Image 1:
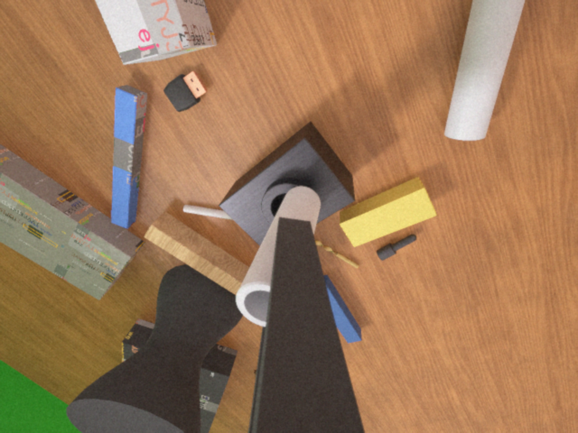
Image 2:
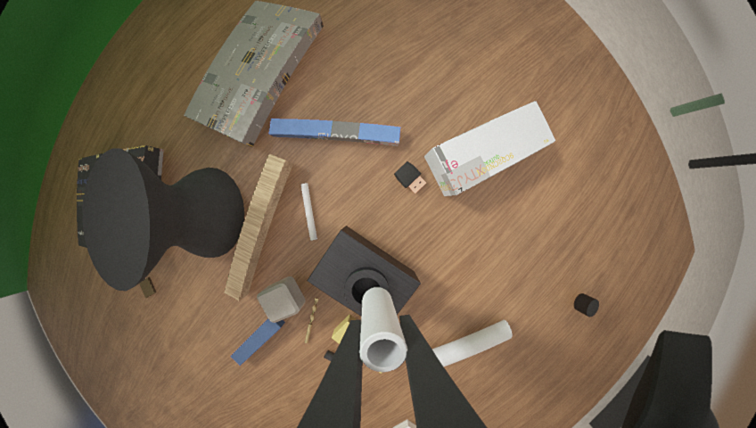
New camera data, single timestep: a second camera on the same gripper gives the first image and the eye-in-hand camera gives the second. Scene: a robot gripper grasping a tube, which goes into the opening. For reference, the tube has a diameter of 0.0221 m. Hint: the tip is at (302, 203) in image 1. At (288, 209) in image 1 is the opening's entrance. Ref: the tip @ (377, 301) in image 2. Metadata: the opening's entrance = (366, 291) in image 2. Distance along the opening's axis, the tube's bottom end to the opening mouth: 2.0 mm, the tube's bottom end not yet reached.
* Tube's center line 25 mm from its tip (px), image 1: (294, 224)
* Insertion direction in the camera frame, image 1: [0.15, -0.52, 0.84]
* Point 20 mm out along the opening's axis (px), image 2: (365, 301)
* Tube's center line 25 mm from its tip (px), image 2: (378, 312)
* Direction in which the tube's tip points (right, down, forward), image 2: [-0.04, 0.02, 1.00]
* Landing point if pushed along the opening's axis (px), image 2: (377, 300)
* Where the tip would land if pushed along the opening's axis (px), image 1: (302, 201)
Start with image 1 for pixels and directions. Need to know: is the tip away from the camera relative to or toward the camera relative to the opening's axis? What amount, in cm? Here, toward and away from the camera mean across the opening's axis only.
0.8 cm toward
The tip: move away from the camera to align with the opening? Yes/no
Yes
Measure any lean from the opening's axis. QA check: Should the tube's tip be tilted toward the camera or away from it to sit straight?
The tip should be tilted 2° toward the camera.
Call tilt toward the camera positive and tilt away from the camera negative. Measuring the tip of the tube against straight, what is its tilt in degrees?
-2°
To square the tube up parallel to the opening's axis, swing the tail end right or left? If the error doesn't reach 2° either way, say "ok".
Right
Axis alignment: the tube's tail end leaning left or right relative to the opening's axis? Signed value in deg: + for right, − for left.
-4
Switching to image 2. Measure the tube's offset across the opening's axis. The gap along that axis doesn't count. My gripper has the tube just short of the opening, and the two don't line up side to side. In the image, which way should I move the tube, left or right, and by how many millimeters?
Left, 8 mm
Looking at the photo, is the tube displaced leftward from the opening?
No
